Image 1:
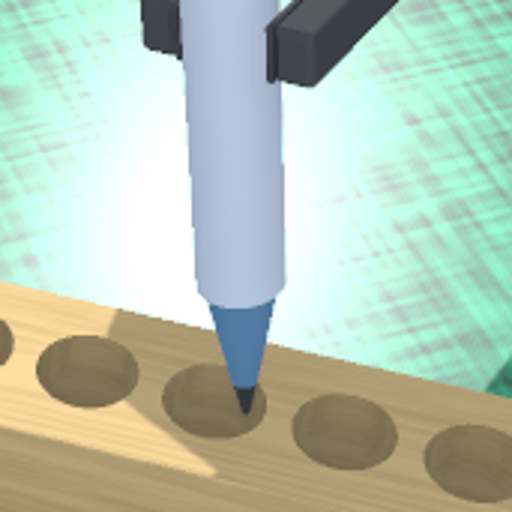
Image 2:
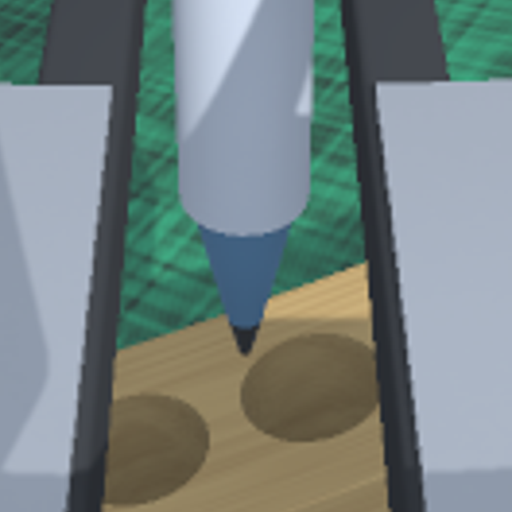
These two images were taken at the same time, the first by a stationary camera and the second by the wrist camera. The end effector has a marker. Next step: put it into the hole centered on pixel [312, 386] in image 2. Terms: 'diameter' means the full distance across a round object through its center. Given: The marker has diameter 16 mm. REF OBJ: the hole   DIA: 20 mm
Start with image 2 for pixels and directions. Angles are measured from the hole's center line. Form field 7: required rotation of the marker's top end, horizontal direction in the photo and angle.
Left, 11°
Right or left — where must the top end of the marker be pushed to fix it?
It must be pushed to the left.
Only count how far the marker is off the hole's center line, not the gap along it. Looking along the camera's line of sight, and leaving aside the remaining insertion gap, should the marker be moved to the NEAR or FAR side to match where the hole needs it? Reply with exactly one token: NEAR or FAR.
NEAR
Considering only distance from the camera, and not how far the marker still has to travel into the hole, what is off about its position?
It is too far from the camera
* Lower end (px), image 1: x=246, y=411
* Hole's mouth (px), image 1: x=214, y=401
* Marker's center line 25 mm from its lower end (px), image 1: x=241, y=303
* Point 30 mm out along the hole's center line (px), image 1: x=233, y=284
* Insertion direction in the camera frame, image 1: [0.01, 0.60, 0.80]
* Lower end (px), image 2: x=245, y=351
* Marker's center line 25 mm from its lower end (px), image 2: x=244, y=220
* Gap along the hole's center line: 5.1 mm
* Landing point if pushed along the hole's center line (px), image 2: x=252, y=375
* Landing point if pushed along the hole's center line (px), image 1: x=242, y=430
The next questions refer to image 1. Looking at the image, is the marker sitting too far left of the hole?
No
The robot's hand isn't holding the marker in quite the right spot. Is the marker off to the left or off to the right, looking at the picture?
It's off to the right.
